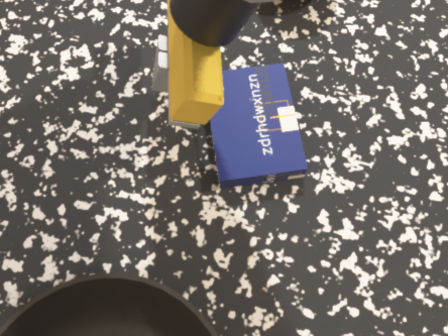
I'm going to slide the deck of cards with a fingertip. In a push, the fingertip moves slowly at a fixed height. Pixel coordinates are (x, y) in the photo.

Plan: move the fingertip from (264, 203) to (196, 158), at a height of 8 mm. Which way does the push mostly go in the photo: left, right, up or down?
left

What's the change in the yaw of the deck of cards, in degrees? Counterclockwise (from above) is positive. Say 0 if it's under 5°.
-30
